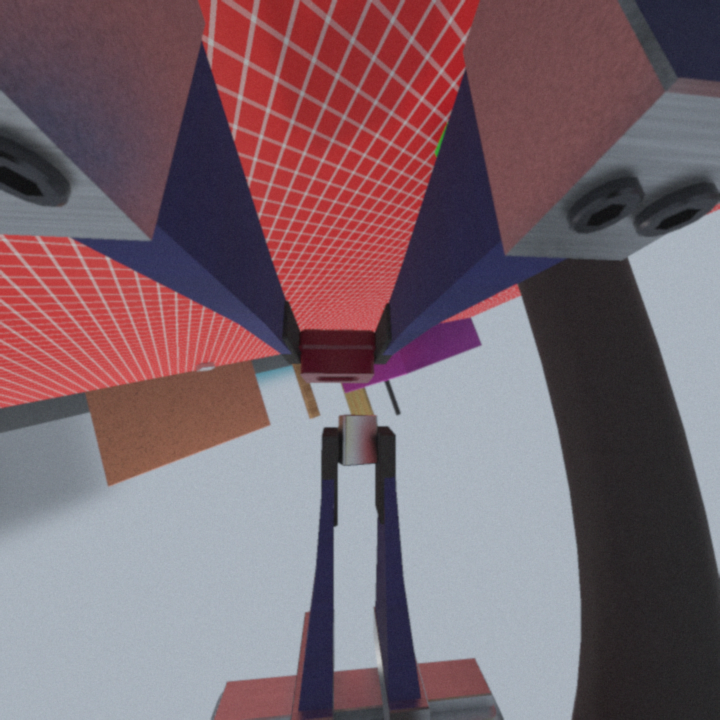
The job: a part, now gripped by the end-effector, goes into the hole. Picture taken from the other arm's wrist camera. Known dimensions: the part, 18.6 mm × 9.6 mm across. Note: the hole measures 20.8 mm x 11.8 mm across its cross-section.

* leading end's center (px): (357, 415)
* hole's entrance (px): (337, 378)
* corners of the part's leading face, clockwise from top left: (338, 415), (344, 414), (377, 414), (369, 415)
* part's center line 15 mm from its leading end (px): (358, 446)
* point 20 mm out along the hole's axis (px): (337, 415)
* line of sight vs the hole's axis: 79.6°
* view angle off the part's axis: 88.0°
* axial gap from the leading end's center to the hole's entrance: 20 mm
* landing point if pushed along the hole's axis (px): (357, 375)
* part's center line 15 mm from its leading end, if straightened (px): (358, 446)

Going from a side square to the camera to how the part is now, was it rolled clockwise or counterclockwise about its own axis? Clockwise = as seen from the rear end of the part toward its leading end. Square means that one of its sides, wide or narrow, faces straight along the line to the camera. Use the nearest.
clockwise

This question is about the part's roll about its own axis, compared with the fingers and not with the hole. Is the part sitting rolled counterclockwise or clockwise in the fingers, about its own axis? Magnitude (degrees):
18.8° clockwise

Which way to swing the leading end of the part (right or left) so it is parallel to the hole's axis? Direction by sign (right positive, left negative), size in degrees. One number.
-0.5

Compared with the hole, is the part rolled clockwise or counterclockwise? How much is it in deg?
18.8° clockwise

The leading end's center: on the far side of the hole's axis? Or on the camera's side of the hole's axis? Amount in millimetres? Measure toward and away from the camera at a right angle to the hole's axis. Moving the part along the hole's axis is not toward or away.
Can't tell exactly from this view: probably between 13 mm to the camera's side and 0 mm. A closer look or another angle would help.
